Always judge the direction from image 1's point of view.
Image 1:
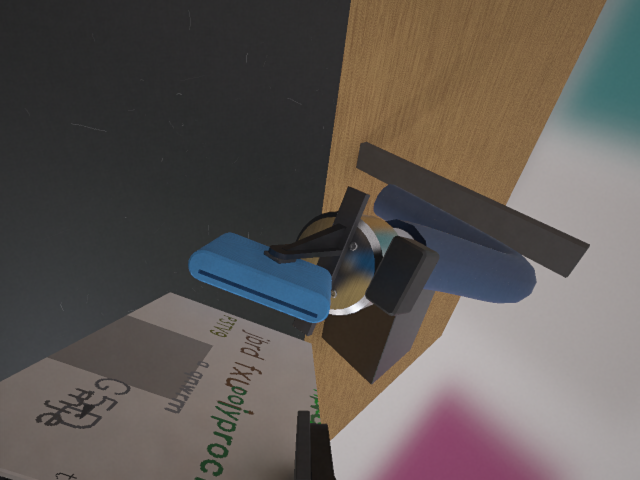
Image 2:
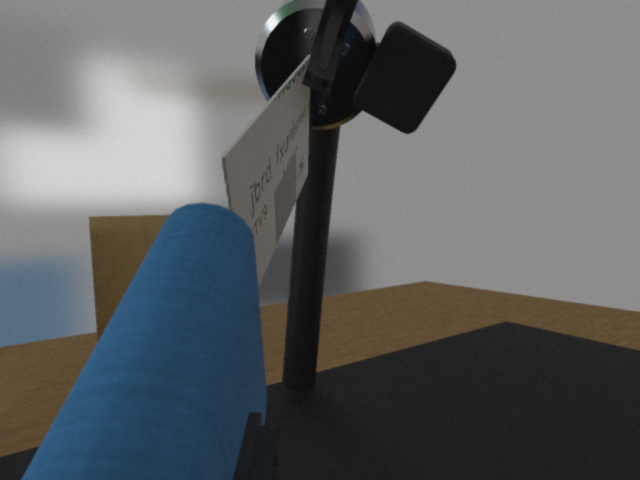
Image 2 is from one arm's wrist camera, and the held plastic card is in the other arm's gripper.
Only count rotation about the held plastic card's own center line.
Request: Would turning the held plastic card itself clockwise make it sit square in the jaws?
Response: No
